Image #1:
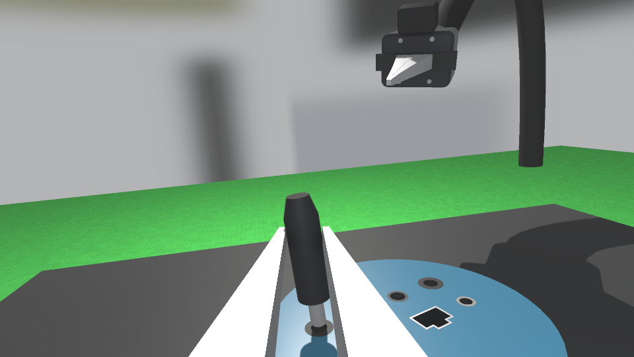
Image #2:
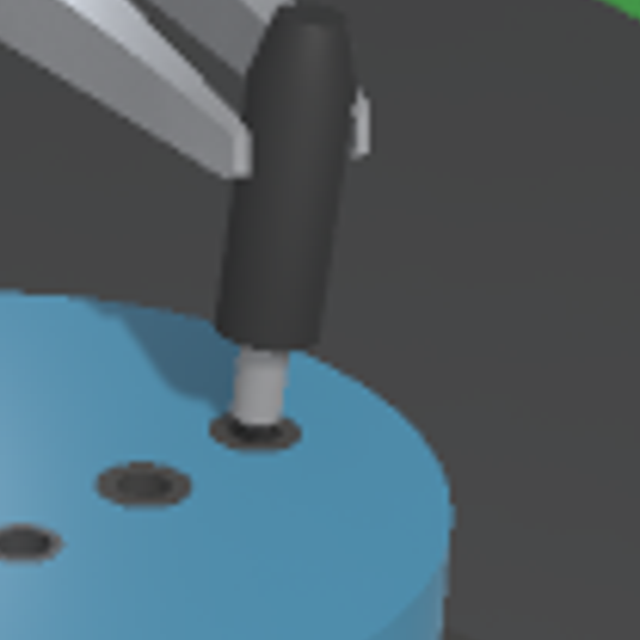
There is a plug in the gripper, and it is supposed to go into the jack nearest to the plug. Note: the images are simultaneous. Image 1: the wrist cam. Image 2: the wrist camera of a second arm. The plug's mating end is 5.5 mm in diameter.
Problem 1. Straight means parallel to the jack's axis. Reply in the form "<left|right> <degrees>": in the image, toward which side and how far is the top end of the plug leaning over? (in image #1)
left 4
